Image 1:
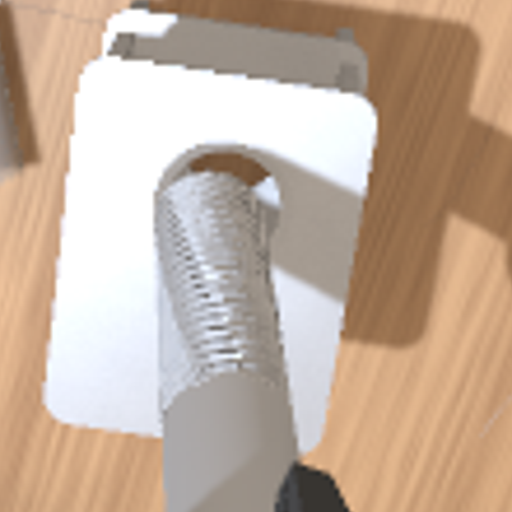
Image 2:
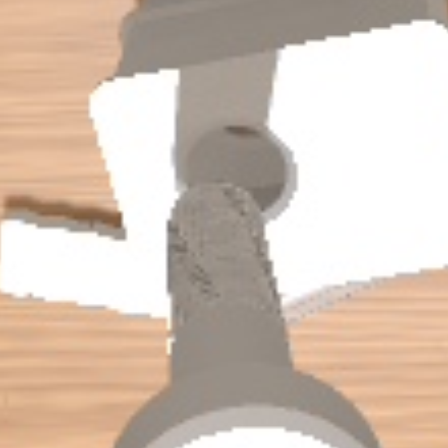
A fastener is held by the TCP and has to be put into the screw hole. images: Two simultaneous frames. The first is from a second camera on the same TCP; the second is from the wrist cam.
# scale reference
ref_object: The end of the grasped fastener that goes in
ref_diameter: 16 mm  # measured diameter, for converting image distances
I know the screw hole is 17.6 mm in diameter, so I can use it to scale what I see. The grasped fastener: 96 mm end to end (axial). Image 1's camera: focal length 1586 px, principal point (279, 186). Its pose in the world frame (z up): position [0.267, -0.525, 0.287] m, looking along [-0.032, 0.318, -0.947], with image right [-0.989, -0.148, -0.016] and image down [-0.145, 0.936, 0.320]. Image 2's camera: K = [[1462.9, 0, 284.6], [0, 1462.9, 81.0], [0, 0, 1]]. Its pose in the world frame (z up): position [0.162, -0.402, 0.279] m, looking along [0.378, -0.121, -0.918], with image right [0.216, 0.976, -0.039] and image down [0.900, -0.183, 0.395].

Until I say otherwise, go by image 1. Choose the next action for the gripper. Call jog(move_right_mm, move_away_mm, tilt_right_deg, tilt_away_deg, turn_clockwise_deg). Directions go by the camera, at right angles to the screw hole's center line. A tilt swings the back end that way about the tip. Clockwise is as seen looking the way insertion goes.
jog(2.0, 3.0, -7, -9, 0)
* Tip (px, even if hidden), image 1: (208, 216)
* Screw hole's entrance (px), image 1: (223, 208)
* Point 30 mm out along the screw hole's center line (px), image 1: (212, 282)
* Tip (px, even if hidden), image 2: (214, 225)
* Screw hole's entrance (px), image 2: (235, 175)
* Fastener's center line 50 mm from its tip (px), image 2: (229, 357)
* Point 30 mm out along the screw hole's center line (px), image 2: (221, 266)
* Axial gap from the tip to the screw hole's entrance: 13 mm
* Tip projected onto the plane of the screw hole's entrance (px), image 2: (220, 188)
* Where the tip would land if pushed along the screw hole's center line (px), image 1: (213, 187)

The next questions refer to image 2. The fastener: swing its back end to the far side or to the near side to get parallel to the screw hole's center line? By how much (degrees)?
Far side, 10°

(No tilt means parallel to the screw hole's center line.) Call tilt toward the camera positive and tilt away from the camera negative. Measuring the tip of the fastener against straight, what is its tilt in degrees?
-10°
